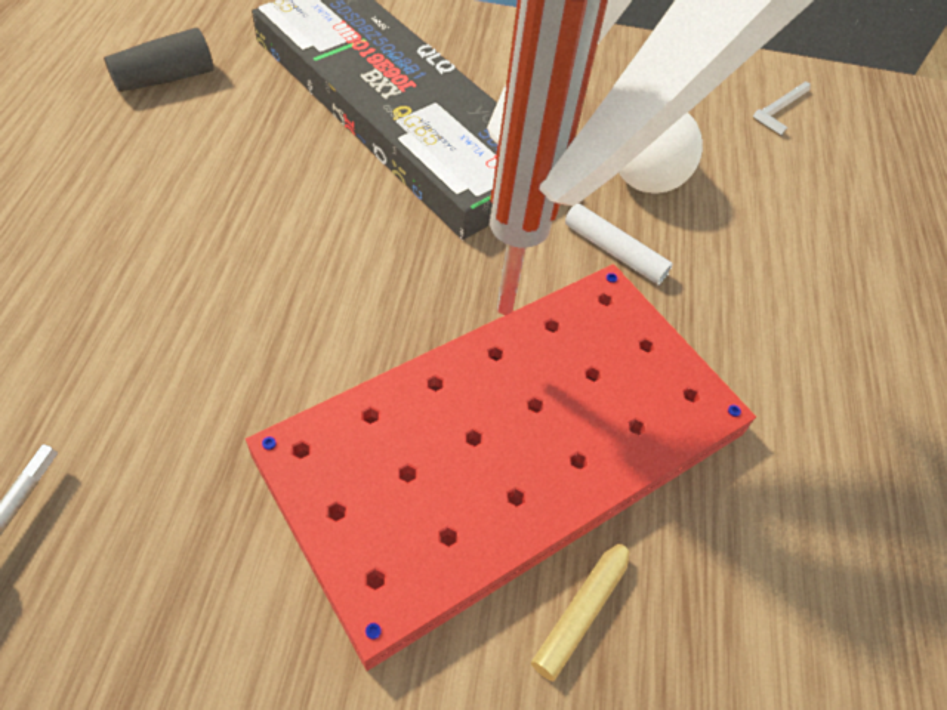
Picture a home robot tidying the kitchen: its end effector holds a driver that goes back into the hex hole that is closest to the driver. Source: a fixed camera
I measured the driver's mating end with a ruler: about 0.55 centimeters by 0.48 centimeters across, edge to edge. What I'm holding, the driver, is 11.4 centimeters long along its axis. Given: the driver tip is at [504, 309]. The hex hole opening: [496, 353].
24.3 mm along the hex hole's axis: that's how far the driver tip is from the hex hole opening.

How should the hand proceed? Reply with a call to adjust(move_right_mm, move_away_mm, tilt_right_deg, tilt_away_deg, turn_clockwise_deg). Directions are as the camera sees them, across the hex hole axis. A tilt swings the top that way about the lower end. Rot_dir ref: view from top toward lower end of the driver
adjust(-0.1, -0.1, 0, 0, 0)

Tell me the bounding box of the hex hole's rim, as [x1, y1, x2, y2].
[488, 346, 504, 360]

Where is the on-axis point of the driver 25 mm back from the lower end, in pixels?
[514, 256]

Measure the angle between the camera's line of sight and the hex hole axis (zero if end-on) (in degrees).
35

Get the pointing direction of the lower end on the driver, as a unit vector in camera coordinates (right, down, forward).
[-0.08, 0.56, 0.82]

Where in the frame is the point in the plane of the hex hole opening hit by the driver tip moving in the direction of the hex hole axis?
[496, 353]

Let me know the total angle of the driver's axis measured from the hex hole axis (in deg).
0
